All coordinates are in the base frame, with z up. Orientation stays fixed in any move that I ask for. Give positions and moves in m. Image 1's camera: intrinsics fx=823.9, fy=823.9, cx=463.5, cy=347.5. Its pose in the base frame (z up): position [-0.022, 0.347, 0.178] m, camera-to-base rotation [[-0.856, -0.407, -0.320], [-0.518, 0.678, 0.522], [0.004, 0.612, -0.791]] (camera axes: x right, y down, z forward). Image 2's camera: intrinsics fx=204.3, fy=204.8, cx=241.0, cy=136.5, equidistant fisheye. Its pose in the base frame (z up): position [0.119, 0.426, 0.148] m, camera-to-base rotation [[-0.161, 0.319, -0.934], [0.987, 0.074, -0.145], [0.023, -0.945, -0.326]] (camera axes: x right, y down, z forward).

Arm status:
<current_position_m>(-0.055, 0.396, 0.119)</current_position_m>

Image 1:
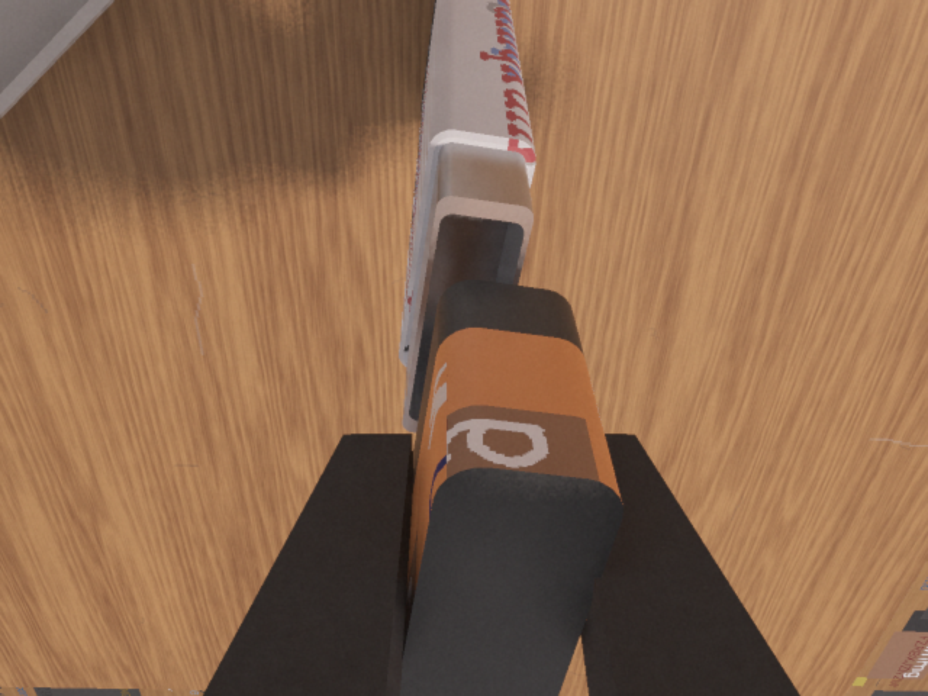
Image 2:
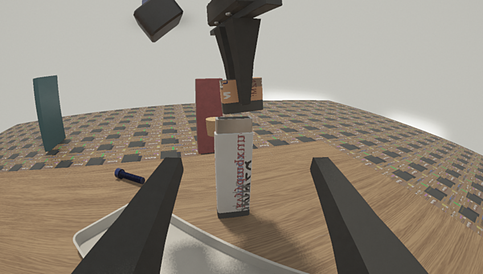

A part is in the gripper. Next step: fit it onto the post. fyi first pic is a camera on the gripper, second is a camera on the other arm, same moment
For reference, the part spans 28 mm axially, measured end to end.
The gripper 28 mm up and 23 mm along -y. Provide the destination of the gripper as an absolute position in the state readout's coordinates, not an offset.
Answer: (-0.055, 0.373, 0.147)
